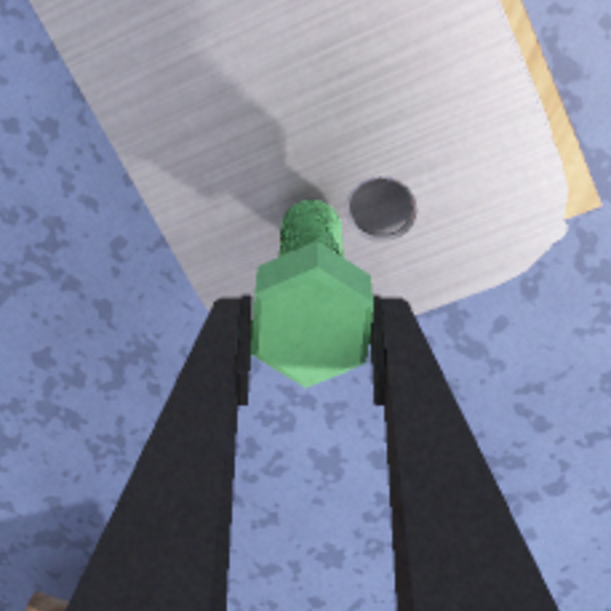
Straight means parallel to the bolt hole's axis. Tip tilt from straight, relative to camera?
4° away from the camera.
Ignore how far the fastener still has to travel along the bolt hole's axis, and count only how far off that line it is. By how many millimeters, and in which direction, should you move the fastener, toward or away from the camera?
2.6 mm toward the camera
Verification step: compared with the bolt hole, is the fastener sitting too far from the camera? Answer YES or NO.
YES
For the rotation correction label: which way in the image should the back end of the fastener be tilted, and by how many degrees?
Left, 4°
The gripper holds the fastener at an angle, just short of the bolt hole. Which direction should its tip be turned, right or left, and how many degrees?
Right, 4 degrees
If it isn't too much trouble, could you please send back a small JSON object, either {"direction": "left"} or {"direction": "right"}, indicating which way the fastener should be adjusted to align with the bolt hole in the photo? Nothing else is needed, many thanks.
{"direction": "right"}
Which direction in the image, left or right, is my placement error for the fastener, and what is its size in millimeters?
Left, 10.9 mm
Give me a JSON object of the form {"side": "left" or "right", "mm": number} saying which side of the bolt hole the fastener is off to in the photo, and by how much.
{"side": "left", "mm": 10.9}
